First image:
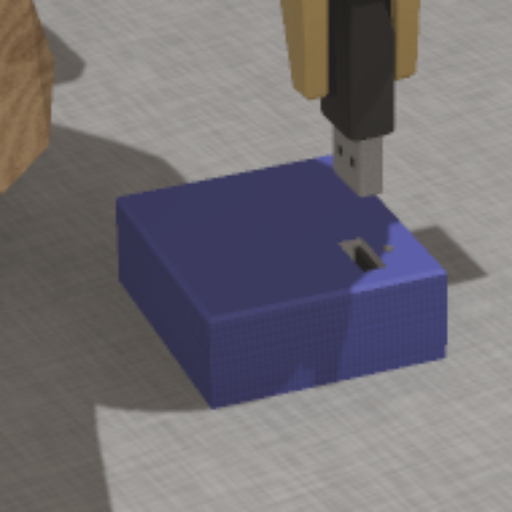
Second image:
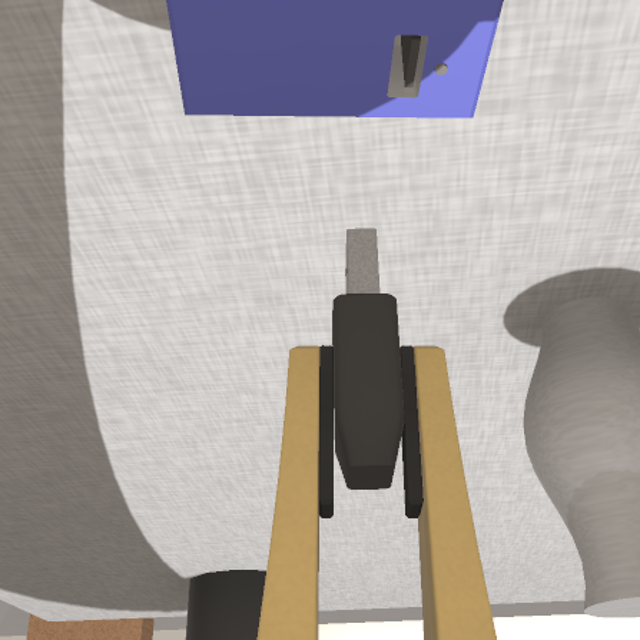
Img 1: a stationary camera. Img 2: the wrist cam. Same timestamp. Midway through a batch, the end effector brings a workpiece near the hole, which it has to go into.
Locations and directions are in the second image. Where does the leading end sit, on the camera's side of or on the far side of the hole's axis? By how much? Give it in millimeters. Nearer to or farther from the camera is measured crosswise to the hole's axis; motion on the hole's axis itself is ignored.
13.5 mm to the far side
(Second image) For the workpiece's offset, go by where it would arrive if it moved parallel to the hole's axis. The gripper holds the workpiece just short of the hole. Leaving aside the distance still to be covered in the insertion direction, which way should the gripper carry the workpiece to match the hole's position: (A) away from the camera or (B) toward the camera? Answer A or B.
B
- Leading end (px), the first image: (357, 182)
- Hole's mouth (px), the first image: (362, 254)
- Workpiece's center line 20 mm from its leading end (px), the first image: (357, 82)
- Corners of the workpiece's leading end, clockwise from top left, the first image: (332, 170), (354, 165), (382, 193), (360, 198)
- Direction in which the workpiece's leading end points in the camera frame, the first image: [0.04, 0.85, 0.53]
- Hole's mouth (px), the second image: (407, 67)
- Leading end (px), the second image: (360, 250)
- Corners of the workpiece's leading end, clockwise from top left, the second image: (346, 227), (376, 227), (372, 271), (345, 272)
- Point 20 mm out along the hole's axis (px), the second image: (415, 168)
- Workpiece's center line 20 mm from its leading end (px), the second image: (365, 365)
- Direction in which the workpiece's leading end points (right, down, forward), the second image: [-0.02, -0.88, 0.48]
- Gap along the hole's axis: 24.1 mm
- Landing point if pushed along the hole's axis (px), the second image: (355, 133)
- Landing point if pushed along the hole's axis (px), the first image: (357, 297)
